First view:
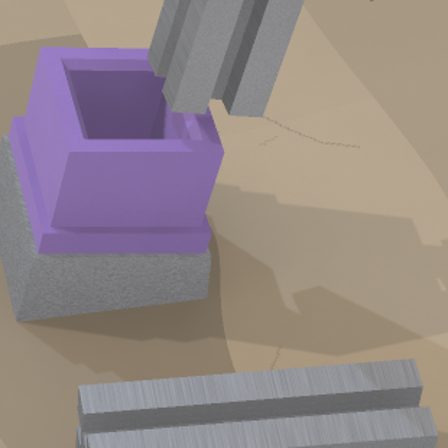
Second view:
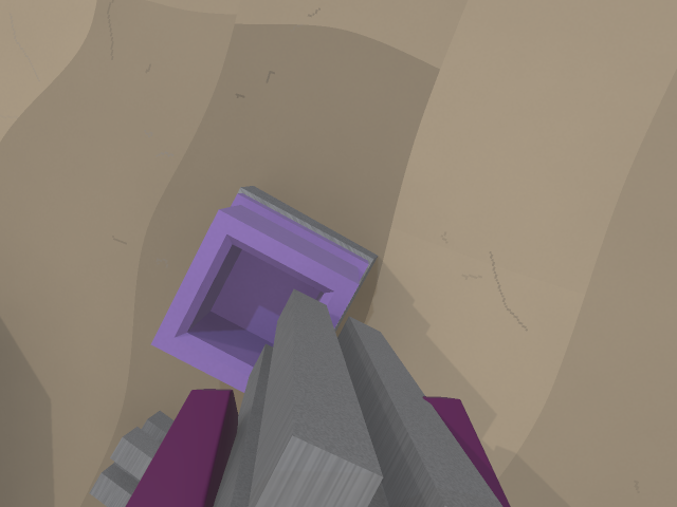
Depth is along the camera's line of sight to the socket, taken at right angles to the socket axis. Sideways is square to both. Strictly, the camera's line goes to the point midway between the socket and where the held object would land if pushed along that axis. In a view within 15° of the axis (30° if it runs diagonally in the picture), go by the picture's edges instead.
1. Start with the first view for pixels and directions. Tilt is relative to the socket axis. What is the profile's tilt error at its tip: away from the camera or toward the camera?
The tip is off by 6.9° toward the camera.
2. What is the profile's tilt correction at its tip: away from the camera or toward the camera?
The tip needs 6.9° away from the camera.
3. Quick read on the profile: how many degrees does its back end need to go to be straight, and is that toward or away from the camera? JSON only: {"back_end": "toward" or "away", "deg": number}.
{"back_end": "toward", "deg": 6.9}
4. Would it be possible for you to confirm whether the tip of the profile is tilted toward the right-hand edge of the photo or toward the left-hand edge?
It is tilted toward the left-hand edge.
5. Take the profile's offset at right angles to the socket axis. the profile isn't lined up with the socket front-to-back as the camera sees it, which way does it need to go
forward, toward the camera
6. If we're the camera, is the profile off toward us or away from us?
away from us
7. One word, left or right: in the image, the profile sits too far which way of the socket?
right
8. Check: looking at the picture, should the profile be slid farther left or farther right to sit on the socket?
Farther left
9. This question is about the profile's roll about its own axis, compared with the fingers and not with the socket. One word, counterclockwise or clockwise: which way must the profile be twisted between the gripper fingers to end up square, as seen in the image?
counterclockwise
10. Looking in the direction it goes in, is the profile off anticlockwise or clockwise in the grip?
clockwise
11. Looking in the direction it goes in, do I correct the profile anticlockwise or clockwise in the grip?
anticlockwise
